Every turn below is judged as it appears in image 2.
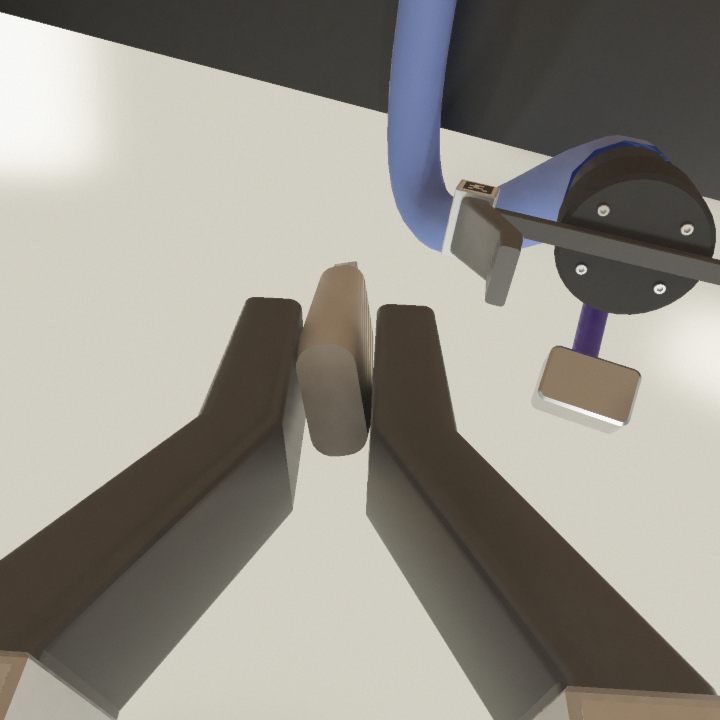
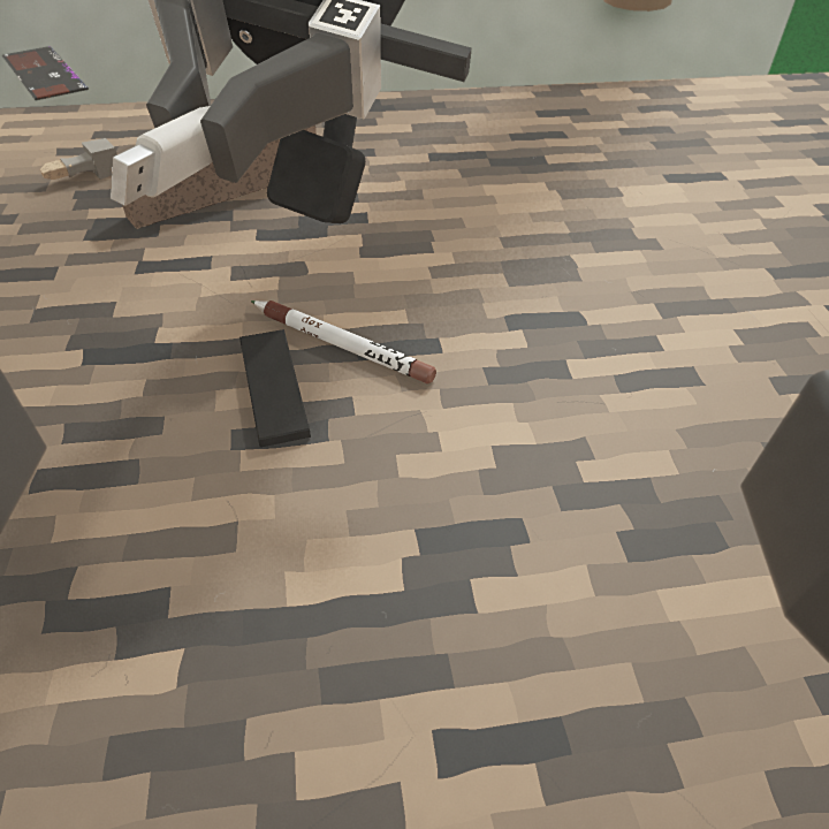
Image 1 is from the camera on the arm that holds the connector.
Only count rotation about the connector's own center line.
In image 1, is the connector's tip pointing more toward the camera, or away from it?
away
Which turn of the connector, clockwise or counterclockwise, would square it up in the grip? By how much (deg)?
counterclockwise, 11°
